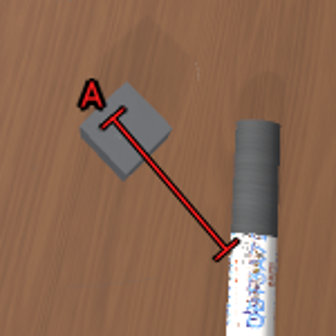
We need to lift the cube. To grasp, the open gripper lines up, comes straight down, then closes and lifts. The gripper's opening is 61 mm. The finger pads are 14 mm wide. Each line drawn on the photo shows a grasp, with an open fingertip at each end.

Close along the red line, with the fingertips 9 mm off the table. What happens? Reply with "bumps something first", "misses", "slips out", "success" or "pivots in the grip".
bumps something first
